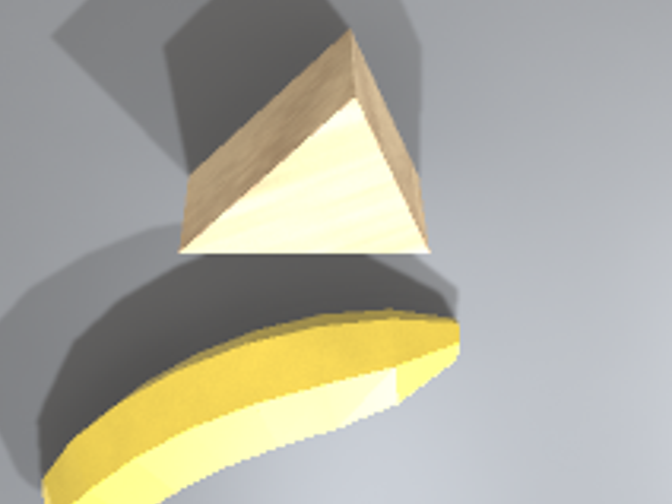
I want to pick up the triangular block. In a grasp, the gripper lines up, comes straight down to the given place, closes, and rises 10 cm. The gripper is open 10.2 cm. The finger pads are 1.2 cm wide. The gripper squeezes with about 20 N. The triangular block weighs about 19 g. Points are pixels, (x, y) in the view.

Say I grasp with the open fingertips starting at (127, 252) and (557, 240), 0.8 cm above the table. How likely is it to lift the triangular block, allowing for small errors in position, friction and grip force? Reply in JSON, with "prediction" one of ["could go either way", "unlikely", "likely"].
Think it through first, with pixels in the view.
Way in: clear.
Between the pads: nothing. They close 0.8 cm to the side of it.
Answer: {"prediction": "unlikely"}
